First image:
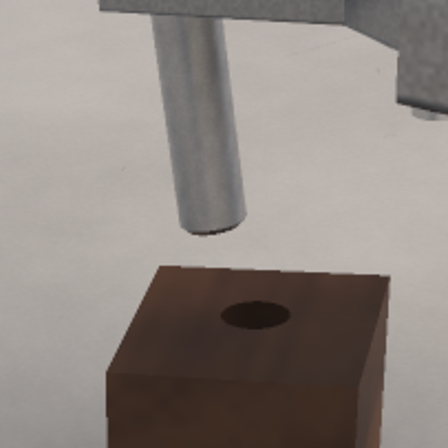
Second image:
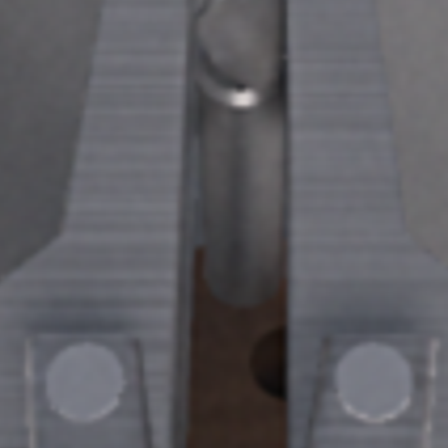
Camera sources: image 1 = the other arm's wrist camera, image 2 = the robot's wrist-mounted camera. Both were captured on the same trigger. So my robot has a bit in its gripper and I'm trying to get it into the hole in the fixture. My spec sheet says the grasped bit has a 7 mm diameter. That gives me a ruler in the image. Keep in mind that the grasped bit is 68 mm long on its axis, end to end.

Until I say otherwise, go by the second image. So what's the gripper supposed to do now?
Tilt the bit's top 8 degrees toward the viewer, pivoting on its lower end. Move the bit 4 mm to the right and 4 mm toward the viewer. Then guide it straight in.
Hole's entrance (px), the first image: (255, 315)
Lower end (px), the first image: (213, 225)
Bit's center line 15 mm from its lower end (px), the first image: (195, 87)
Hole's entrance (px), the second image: (288, 362)
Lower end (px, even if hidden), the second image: (244, 277)
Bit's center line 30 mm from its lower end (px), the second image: (241, 67)
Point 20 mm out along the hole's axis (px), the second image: (289, 277)
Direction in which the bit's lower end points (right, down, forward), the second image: [-0.01, 0.68, 0.73]
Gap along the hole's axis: 12 mm
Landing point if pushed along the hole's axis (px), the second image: (246, 326)
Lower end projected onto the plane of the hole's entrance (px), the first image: (212, 327)
